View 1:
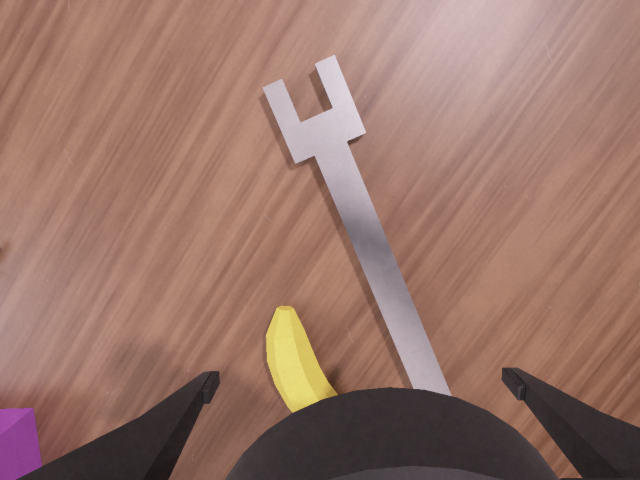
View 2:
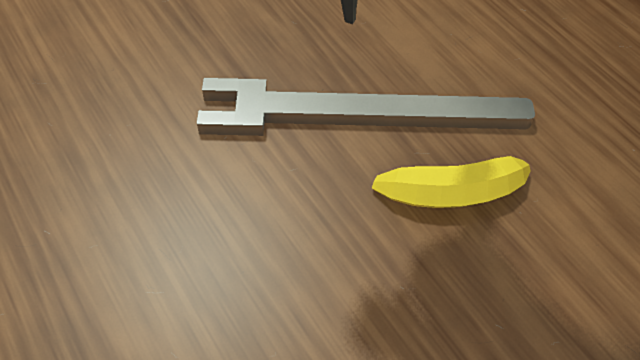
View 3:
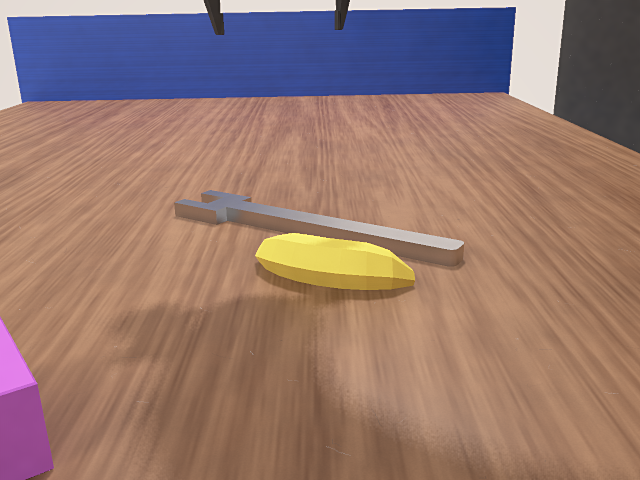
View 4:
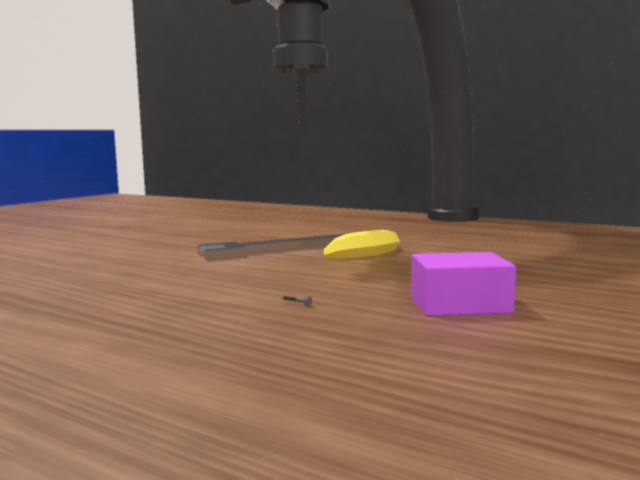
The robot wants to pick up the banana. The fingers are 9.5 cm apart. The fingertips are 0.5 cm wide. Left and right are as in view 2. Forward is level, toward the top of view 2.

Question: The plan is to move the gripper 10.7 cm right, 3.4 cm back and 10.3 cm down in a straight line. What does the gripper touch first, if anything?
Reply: Nothing
